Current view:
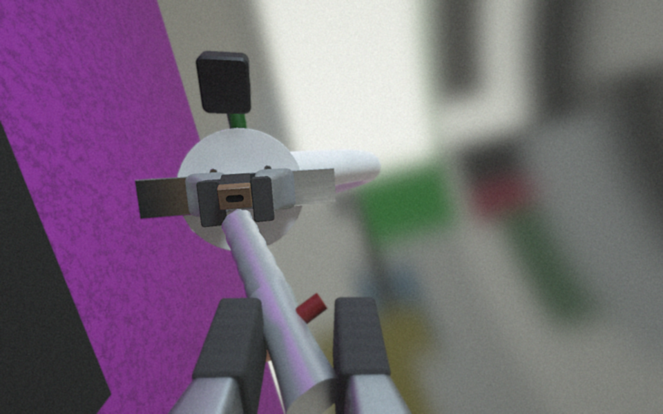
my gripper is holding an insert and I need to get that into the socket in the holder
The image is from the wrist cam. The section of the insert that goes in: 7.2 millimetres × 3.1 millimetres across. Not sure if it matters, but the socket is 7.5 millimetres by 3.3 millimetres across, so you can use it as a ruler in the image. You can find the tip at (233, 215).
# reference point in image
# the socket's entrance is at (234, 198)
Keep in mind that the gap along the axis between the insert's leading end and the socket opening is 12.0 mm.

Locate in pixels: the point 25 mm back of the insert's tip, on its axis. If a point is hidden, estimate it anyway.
(249, 250)

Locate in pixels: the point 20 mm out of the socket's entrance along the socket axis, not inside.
(232, 216)

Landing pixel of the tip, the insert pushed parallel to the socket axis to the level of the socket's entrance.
(235, 204)

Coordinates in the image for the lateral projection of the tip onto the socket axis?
(233, 209)

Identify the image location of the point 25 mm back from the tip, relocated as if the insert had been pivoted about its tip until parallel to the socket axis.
(230, 245)

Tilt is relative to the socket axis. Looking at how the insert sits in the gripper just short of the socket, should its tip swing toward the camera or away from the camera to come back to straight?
Its tip should swing 4° away from the camera.

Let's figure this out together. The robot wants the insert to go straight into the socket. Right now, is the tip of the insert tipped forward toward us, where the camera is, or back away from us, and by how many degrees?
Forward toward us, 4 degrees.

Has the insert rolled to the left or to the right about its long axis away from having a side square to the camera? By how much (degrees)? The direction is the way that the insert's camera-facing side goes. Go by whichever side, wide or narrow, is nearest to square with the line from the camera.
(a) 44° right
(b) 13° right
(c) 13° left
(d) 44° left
c

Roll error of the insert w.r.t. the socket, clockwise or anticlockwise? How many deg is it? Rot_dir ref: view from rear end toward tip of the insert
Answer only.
27° anticlockwise

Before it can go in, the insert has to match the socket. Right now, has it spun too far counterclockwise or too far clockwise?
counterclockwise

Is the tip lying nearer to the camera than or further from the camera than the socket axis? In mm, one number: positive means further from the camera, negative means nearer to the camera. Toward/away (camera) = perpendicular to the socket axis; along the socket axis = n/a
+2.6

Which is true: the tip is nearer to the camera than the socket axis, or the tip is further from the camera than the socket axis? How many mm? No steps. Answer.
2.6 mm further

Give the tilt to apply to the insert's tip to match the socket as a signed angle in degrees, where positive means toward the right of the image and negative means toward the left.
+14°

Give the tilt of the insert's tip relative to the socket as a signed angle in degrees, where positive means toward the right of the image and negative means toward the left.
-14°

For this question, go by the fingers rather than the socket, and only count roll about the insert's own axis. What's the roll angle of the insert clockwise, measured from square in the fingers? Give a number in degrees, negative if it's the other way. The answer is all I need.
-26
